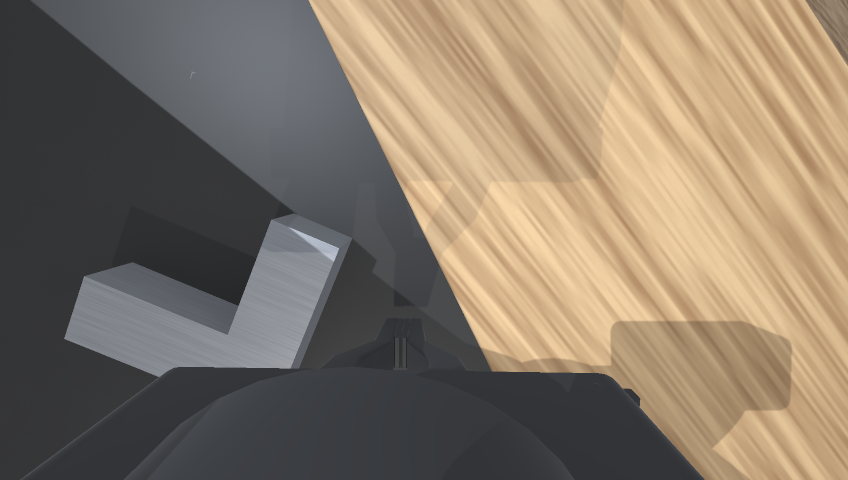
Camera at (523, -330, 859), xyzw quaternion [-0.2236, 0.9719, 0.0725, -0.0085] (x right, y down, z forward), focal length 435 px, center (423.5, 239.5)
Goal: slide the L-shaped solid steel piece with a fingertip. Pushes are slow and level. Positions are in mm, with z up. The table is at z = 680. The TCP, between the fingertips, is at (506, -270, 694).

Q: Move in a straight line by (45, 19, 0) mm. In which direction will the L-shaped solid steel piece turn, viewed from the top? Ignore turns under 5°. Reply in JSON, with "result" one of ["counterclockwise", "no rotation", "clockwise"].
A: {"result": "no rotation"}

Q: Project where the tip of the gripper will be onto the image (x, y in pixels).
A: (281, 324)

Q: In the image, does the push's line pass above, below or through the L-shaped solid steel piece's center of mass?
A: Through it

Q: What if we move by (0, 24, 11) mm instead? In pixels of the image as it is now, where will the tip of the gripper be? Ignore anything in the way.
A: (375, 396)

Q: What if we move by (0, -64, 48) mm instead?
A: (495, 190)
